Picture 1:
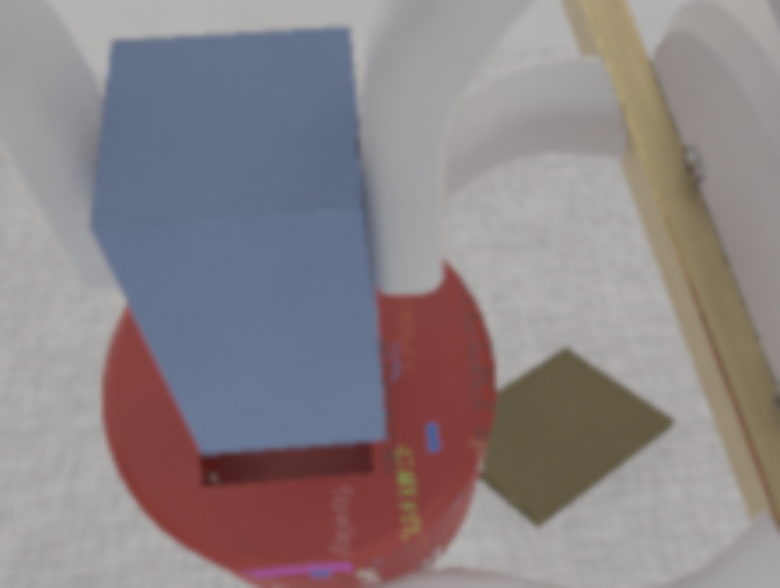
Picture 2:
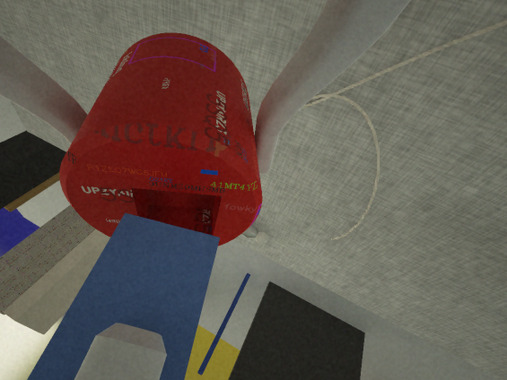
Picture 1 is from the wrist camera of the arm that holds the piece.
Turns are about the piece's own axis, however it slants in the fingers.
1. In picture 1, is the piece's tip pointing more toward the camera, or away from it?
away
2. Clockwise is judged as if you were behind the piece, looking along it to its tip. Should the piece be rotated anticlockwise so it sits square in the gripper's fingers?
no
